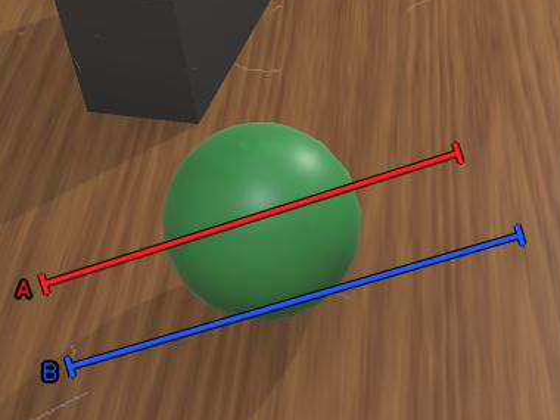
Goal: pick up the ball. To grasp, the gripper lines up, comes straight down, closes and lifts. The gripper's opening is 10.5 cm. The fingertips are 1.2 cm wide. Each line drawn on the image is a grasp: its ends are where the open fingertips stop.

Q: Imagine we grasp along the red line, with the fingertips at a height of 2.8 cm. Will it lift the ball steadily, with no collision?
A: Yes.
